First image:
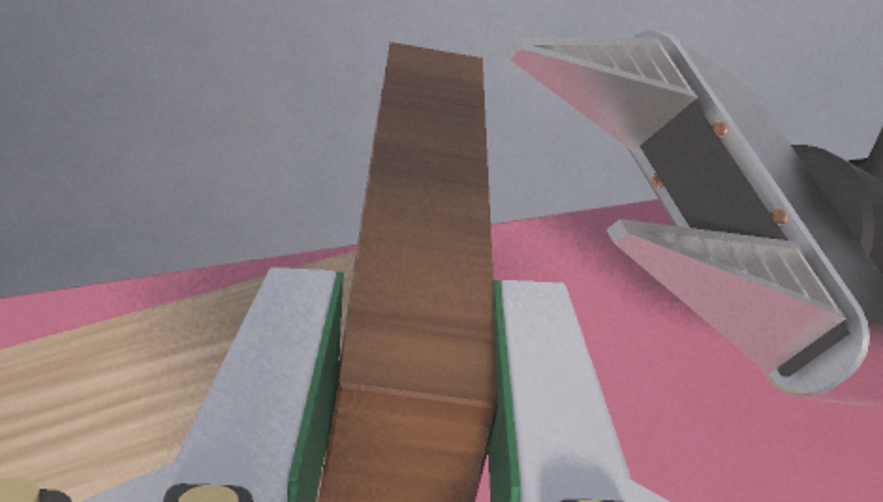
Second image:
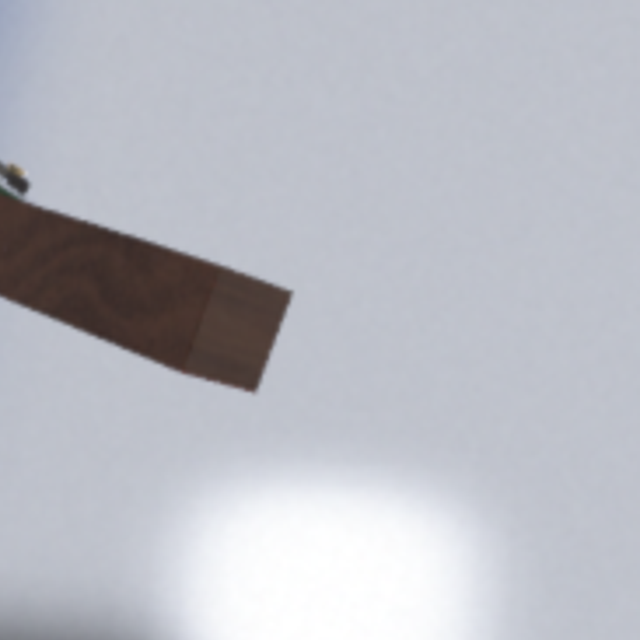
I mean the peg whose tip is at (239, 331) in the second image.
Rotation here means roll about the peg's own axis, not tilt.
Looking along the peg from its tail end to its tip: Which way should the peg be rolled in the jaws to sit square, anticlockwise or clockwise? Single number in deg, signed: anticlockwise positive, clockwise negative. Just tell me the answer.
6.5
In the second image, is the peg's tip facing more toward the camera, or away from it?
Toward
